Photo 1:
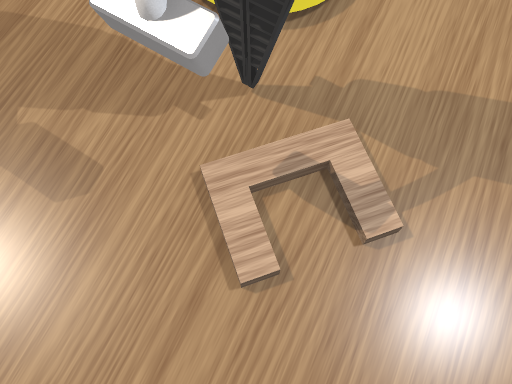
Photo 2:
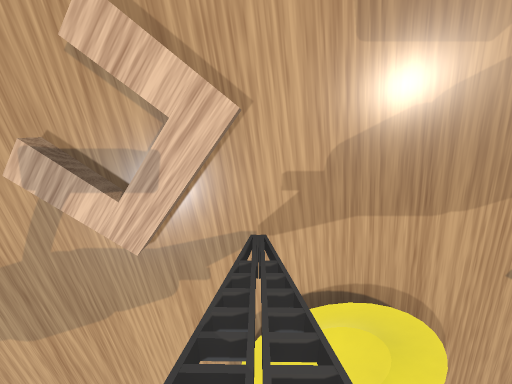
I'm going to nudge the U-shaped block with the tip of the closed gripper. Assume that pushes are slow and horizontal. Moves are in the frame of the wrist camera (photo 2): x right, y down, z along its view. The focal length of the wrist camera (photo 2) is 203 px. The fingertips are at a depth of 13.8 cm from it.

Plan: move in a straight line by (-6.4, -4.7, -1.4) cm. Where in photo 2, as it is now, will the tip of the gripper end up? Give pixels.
(154, 169)

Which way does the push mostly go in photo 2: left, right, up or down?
left

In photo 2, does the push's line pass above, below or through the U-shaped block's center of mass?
Through it

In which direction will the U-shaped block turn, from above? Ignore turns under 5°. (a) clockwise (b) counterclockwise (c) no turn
c

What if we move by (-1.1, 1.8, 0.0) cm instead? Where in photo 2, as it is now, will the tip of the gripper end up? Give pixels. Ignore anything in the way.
(241, 265)
